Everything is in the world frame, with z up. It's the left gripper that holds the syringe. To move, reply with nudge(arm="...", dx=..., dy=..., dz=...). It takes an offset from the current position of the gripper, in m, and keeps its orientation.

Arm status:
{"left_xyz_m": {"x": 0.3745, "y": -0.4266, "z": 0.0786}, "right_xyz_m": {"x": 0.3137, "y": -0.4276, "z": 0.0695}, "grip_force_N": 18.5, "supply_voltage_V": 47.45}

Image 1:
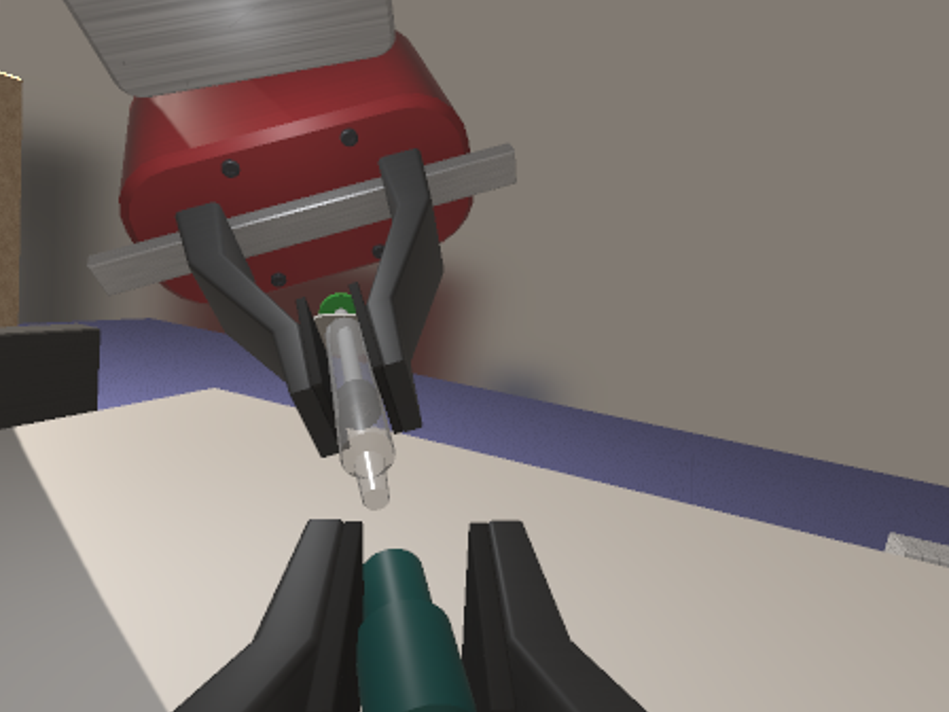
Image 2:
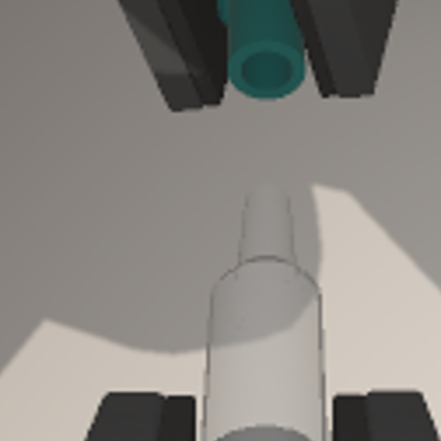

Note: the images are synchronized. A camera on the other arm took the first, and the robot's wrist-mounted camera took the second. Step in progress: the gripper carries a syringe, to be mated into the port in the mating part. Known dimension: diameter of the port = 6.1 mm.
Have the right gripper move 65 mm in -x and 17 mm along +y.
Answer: nudge(arm="right", dx=-0.0650, dy=0.0170, dz=0.0000)
